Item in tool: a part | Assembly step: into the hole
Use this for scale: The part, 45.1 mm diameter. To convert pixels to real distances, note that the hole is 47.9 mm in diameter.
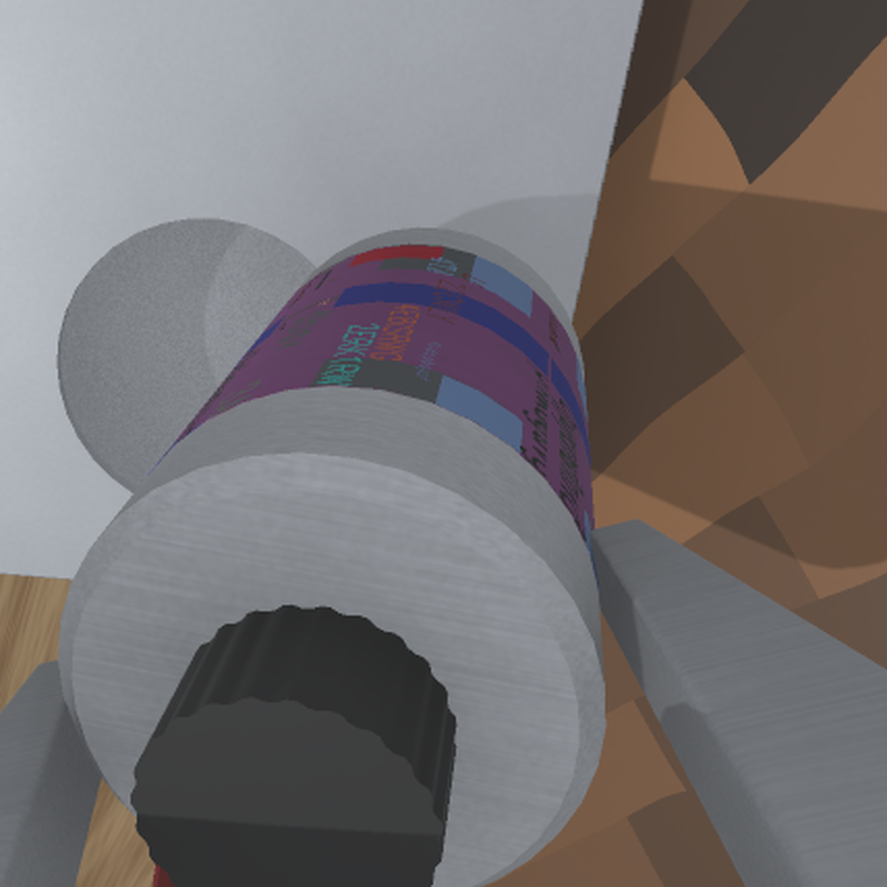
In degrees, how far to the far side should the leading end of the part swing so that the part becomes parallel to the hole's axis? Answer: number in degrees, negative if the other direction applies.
2
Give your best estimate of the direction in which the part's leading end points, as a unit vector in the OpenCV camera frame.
[0.19, -0.52, 0.84]
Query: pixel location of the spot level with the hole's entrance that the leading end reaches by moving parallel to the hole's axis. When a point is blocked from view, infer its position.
[411, 357]
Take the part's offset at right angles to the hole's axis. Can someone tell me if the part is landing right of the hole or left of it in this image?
It's landing right of it.
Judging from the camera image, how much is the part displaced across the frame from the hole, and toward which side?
32.0 mm toward the right
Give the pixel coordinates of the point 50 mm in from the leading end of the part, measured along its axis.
[372, 548]
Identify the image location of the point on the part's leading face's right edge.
[568, 389]
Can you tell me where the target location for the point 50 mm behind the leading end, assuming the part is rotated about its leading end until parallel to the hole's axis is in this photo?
[476, 534]
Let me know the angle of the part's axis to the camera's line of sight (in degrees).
20°
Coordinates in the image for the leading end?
[423, 388]
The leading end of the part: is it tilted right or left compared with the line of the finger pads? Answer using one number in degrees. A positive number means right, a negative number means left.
12
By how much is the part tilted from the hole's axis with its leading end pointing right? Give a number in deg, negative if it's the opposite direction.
12
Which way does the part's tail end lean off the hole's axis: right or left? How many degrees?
left, 12°
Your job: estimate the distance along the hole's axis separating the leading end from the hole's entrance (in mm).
16.1 mm
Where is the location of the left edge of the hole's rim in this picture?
[59, 386]
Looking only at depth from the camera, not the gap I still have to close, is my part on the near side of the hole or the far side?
It's on the near side.
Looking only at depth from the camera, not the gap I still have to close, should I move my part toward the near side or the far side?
Toward the far side.
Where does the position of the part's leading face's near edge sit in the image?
[421, 240]
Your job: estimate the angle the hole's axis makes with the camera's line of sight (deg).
17°
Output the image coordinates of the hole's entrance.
[209, 377]
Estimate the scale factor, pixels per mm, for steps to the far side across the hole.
6.2
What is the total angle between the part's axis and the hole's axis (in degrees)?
12°
